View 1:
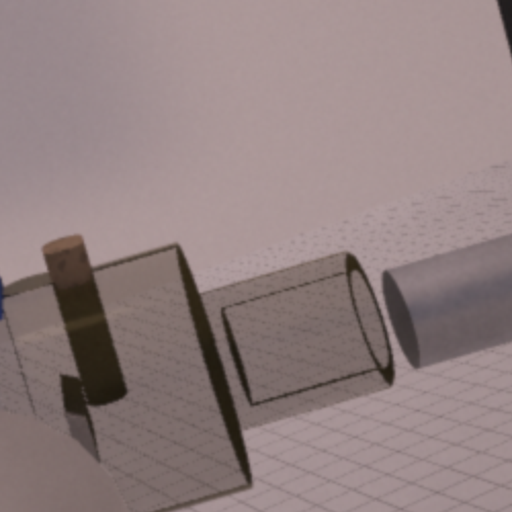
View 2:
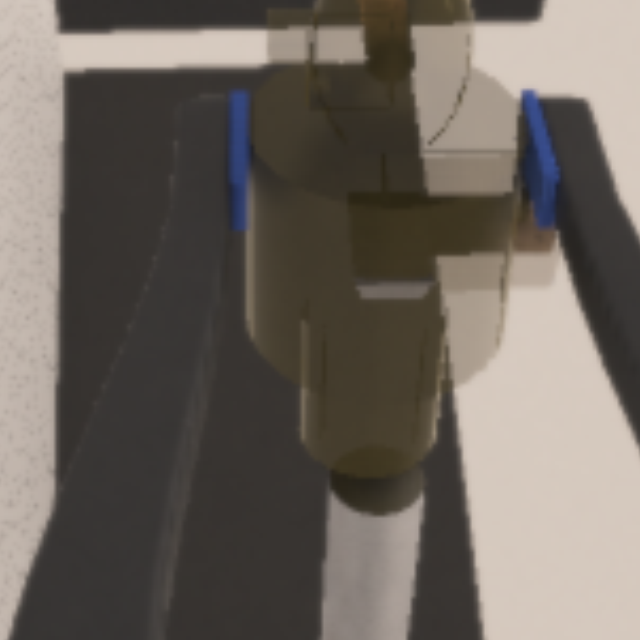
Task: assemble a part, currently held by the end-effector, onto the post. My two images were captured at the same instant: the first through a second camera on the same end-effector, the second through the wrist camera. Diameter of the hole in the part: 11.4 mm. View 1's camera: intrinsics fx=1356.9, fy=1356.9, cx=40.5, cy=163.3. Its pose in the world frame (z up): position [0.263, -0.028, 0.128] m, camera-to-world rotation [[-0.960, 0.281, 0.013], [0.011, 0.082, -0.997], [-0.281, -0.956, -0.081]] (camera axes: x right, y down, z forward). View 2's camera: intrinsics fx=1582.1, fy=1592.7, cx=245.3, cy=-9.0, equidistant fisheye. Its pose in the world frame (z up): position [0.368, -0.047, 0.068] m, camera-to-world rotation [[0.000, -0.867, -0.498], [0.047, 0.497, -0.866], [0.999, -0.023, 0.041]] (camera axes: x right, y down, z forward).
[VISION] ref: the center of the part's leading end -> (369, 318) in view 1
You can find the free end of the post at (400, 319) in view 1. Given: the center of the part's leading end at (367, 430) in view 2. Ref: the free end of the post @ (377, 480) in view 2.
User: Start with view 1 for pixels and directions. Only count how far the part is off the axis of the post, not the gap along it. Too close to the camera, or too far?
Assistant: Too far.
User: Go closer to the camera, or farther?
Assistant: Closer.
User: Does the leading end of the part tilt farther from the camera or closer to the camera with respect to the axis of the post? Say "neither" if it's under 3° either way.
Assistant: neither
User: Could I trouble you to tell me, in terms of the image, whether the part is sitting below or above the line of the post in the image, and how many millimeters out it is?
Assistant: Above, 1.1 mm
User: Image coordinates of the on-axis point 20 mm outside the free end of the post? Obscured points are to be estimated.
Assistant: (221, 371)
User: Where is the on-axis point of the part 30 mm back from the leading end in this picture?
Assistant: (112, 393)
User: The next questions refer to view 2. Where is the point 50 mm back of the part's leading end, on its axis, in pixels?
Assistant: (390, 68)
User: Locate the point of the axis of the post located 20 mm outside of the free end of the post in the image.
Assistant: (387, 353)
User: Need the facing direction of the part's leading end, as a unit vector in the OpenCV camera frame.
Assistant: [0.00, 0.87, 0.50]
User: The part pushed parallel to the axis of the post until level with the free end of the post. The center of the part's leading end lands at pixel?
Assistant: (367, 441)
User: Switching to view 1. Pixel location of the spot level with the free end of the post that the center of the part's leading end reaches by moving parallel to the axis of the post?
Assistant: (386, 313)
